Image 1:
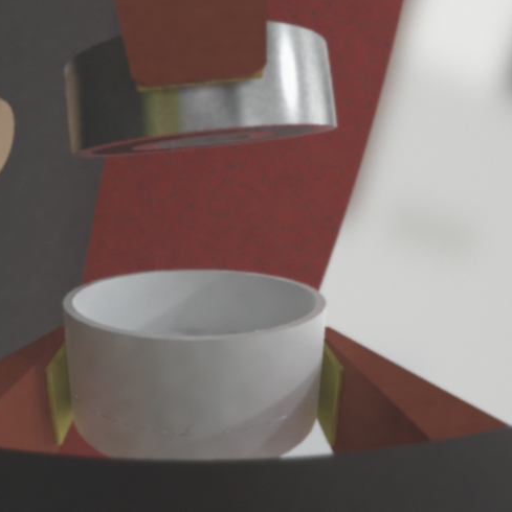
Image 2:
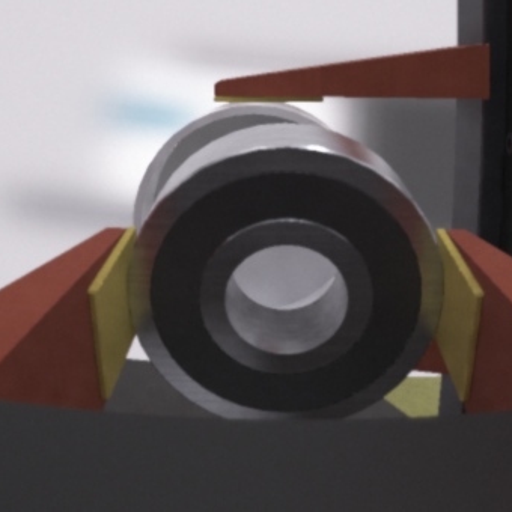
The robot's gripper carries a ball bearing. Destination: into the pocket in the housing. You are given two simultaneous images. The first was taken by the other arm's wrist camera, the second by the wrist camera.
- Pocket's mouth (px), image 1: (194,295)
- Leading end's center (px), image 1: (204,141)
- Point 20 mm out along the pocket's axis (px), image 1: (194,192)
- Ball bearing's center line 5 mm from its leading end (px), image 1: (201,113)
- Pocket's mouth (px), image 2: (254,228)
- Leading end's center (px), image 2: (284,261)
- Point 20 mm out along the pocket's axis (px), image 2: (250,255)
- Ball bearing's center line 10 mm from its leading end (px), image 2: (285,287)
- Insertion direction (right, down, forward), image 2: [-0.01, -0.06, 1.00]
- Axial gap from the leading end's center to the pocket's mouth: 29.4 mm
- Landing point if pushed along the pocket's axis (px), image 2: (283,220)
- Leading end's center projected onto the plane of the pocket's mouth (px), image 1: (203,303)
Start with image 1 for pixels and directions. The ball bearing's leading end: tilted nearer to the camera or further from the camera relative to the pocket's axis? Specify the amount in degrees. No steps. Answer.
0°
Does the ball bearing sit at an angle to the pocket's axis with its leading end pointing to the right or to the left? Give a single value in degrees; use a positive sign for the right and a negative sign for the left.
6
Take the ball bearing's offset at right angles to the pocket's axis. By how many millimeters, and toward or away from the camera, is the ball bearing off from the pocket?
5.9 mm toward the camera.
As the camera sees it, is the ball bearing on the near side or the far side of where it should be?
the near side
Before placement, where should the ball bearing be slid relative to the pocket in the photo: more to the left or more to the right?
It should be slid more to the left.
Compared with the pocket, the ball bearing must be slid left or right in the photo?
Left
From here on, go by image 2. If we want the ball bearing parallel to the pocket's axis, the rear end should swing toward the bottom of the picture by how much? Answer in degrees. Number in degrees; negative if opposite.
-6
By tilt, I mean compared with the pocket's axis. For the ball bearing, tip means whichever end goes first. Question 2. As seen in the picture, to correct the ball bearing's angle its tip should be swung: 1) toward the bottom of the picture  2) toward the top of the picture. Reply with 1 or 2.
1
